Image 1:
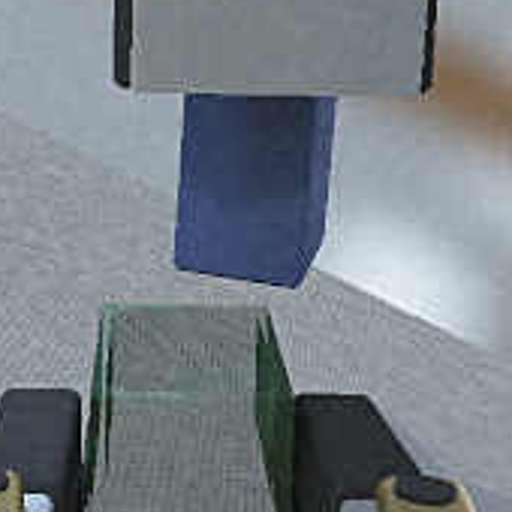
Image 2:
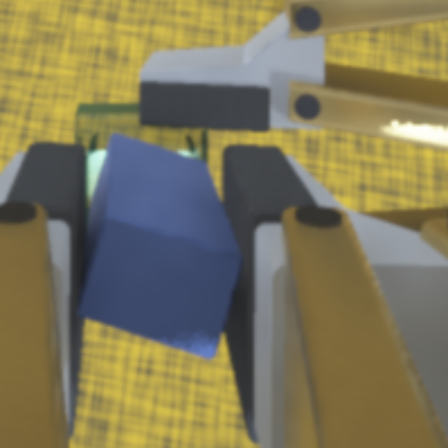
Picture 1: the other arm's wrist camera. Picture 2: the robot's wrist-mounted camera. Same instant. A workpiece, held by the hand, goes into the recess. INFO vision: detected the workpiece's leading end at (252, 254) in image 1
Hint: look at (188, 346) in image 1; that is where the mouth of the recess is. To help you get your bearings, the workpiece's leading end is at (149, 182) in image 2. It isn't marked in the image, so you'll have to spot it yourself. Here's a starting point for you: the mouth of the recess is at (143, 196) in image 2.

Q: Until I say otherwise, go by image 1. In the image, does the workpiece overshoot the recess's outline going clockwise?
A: Yes.

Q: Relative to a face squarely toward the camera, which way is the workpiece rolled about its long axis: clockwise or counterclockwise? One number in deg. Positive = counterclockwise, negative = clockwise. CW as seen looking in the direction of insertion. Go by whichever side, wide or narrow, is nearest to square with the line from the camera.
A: -10.3

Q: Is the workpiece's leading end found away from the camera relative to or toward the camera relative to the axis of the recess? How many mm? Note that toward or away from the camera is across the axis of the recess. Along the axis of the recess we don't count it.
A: 0.3 mm toward

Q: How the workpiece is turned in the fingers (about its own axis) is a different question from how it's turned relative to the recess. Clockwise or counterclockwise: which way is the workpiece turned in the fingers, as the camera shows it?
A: clockwise

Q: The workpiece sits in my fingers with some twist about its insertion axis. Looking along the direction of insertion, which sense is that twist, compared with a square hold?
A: Clockwise

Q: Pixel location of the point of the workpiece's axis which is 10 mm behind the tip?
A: (260, 155)

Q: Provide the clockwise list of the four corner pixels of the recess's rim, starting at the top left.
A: (113, 307), (257, 310), (279, 393), (104, 390)

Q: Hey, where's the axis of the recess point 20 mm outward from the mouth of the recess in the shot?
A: (192, 151)

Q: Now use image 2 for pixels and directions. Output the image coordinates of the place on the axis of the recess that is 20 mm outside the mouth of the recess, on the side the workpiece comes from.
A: (146, 246)

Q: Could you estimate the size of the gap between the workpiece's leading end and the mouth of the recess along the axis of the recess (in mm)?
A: 10.0

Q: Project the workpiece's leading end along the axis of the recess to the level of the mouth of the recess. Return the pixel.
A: (147, 162)

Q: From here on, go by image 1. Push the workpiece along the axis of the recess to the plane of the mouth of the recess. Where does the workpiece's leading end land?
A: (249, 350)

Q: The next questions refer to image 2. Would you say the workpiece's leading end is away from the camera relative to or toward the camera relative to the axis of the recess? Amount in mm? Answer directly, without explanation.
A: 6.0 mm toward
